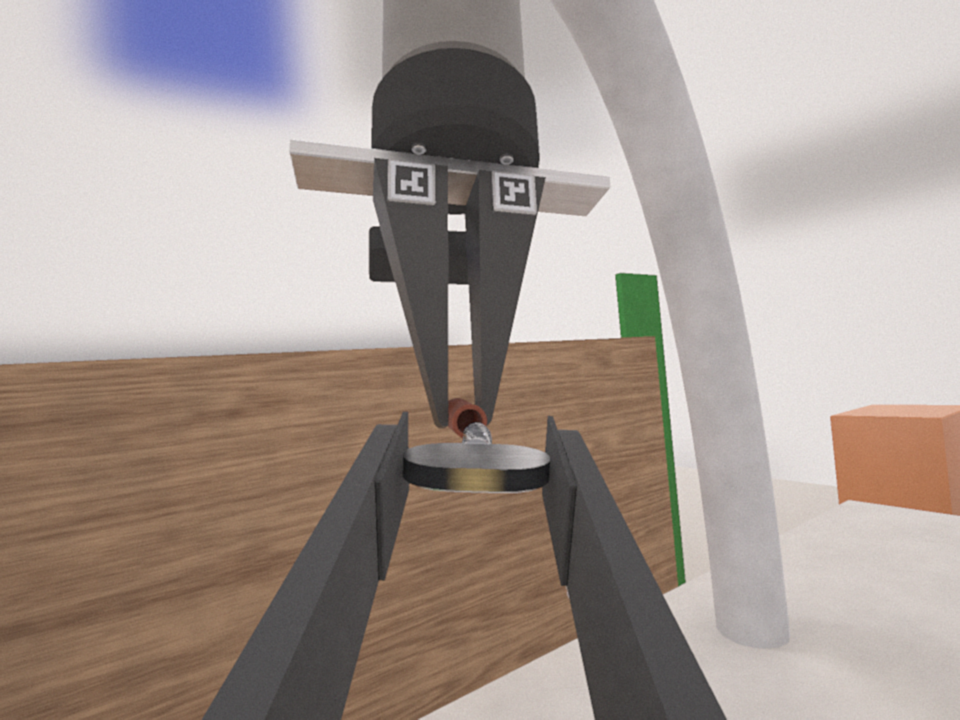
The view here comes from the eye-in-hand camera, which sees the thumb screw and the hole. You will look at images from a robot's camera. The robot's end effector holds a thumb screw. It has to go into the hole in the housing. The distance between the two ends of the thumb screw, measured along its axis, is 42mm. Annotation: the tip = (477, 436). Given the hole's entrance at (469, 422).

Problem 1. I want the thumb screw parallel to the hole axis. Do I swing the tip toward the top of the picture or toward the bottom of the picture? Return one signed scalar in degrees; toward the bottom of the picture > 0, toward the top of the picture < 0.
2

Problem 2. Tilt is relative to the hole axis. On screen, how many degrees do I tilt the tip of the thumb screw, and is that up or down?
2°, down

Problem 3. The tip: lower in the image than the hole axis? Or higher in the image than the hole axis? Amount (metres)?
0.000 m

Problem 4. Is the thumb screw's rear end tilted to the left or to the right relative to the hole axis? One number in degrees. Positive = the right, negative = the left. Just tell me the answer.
-13

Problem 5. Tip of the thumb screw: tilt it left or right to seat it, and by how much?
Left by 13°
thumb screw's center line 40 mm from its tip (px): (475, 478)
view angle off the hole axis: 14°
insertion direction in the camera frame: [-0.23, -0.02, 0.97]

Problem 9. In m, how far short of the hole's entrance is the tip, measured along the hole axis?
Unclear from nearly end-on: roughly 0.018 to 0.036 m. A look from the side would help.
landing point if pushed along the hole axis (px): (458, 422)
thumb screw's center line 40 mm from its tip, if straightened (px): (521, 470)
